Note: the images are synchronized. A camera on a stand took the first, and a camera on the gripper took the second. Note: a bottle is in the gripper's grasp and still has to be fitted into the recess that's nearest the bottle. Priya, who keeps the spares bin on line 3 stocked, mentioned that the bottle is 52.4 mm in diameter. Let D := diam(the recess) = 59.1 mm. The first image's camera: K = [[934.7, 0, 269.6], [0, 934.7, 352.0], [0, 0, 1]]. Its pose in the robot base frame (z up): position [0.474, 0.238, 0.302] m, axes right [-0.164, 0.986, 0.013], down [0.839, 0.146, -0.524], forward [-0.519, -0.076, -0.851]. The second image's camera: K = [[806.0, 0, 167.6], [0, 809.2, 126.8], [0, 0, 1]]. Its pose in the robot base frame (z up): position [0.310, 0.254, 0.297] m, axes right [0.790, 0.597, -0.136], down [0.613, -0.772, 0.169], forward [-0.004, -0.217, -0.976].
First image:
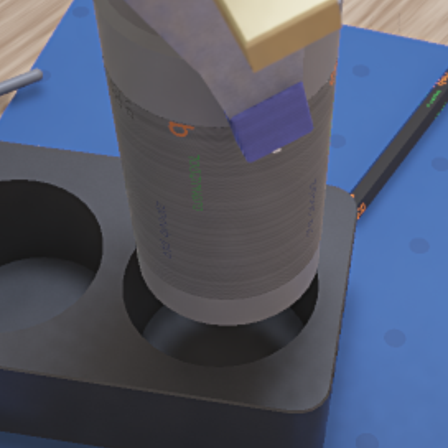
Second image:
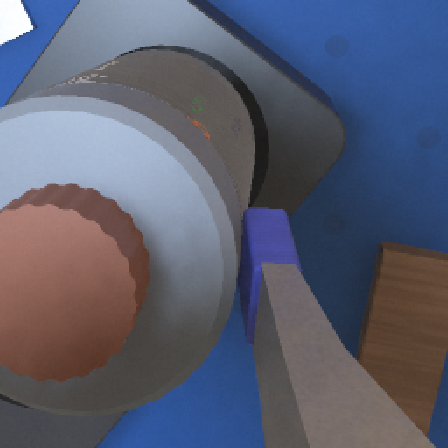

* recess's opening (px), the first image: (220, 282)
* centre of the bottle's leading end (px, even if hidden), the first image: (229, 254)
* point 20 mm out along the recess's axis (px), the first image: (218, 241)
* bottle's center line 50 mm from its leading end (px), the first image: (224, 129)
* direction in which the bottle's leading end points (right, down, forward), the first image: [-0.01, 0.52, 0.85]
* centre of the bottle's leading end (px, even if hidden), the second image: (158, 146)
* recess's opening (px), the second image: (165, 149)
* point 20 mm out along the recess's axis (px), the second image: (154, 164)
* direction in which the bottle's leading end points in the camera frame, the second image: [0.14, -0.17, 0.98]
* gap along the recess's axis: 12.0 mm
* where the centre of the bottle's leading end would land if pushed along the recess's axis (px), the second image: (164, 137)
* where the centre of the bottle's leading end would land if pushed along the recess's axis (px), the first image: (230, 278)
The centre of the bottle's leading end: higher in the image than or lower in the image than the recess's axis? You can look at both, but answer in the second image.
higher
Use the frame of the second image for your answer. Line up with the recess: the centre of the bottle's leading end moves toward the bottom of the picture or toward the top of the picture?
down
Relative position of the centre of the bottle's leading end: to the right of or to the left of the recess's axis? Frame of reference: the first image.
right
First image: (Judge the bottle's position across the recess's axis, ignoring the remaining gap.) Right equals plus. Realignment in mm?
-2.9 mm
